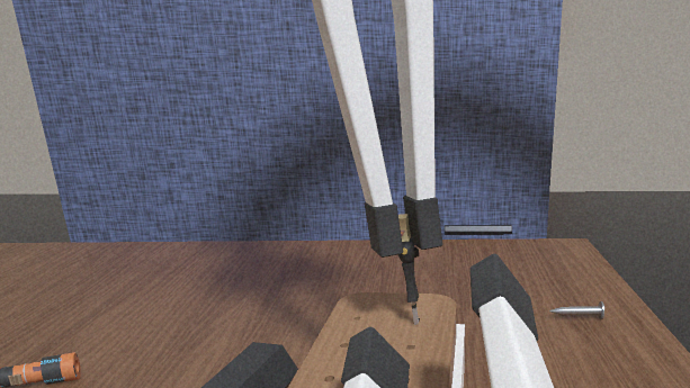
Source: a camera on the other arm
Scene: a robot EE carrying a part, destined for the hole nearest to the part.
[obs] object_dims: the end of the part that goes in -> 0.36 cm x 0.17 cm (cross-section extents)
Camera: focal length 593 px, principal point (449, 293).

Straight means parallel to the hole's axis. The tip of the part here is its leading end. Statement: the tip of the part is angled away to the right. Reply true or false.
true

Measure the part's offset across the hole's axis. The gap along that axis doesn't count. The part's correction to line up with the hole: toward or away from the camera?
Away

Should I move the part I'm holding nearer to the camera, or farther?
I should move it farther.

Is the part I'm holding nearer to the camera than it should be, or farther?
It's nearer than it should be.

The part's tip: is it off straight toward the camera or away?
Toward, by 4°.

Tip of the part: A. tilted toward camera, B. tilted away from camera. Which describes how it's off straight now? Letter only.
A

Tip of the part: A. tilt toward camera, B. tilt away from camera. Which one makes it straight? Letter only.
B
